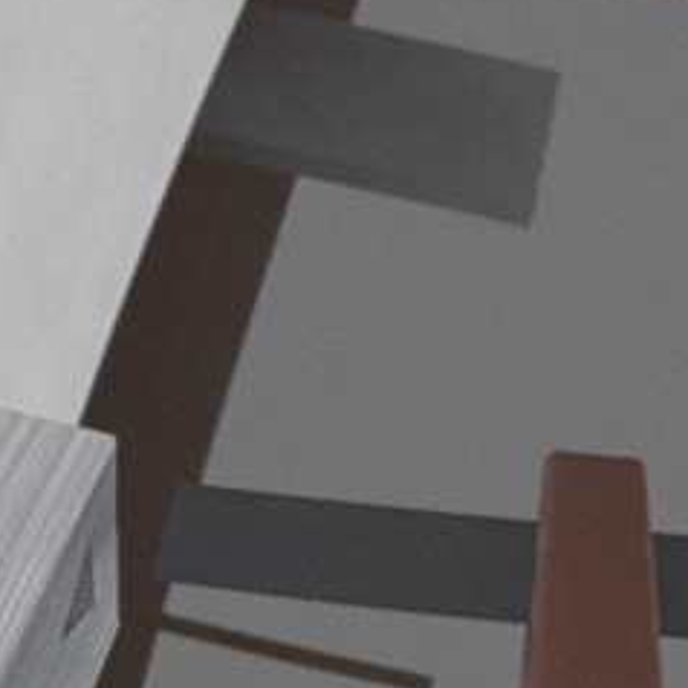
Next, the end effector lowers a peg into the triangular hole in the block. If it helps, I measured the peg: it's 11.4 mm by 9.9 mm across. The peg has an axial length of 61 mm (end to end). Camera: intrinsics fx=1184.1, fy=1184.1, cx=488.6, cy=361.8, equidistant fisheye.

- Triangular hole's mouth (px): [82, 594]
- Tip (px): [171, 545]
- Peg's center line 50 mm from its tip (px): [661, 598]
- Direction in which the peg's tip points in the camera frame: [-0.99, -0.09, 0.04]
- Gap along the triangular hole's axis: 7.5 mm
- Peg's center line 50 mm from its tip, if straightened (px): [643, 651]
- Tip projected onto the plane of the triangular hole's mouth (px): [103, 527]

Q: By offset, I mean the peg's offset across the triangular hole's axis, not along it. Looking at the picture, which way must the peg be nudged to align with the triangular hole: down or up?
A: Down

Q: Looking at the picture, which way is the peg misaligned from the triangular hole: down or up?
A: Up

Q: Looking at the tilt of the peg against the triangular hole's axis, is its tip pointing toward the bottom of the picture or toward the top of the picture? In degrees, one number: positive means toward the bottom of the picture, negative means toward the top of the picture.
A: 6

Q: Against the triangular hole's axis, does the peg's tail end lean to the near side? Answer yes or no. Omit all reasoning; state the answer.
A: Yes

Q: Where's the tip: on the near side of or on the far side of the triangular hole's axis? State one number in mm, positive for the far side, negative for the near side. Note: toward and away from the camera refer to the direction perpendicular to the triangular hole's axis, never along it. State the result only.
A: 1.7

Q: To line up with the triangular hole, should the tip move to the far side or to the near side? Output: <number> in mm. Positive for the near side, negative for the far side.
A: 1.7

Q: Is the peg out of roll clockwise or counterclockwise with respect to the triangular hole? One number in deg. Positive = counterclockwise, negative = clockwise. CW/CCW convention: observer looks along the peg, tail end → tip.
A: -13
